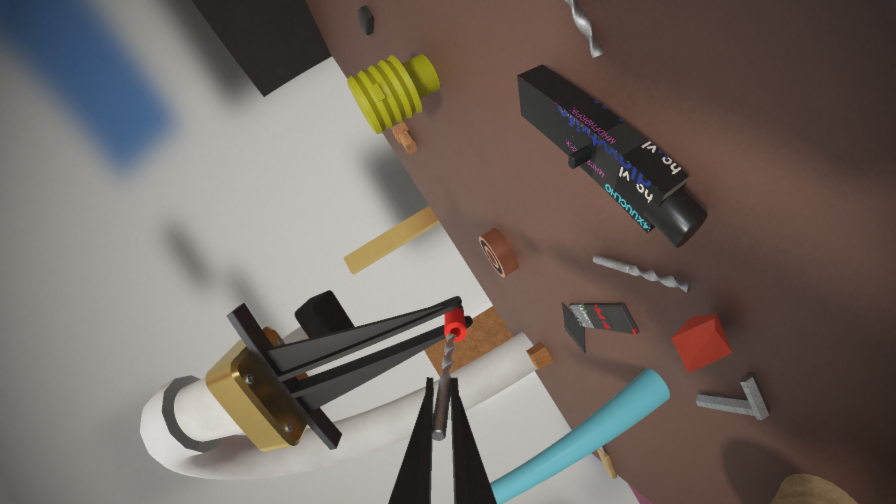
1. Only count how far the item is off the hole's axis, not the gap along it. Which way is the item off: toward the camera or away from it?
Toward the camera, 2.0 mm.
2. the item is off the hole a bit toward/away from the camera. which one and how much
toward, 2.0 mm
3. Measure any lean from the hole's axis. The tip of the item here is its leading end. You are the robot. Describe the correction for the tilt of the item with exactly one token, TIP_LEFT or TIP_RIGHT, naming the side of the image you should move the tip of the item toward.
TIP_LEFT
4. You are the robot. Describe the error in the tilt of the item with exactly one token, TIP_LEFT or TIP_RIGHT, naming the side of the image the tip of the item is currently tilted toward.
TIP_RIGHT
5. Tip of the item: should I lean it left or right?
Left.
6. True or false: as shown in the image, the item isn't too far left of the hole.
False
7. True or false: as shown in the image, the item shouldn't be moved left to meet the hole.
True
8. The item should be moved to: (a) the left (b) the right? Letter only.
b
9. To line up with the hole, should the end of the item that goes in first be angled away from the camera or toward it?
toward
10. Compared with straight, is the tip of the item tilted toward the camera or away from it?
The tip is tilted 2° away from the camera.
